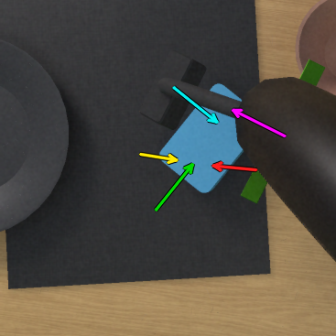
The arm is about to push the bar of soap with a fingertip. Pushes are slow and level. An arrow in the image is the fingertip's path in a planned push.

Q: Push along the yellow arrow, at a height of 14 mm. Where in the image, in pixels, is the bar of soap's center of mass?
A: (212, 138)

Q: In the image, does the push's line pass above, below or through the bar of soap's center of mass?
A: Below it

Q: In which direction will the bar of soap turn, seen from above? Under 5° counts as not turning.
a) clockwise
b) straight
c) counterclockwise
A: c
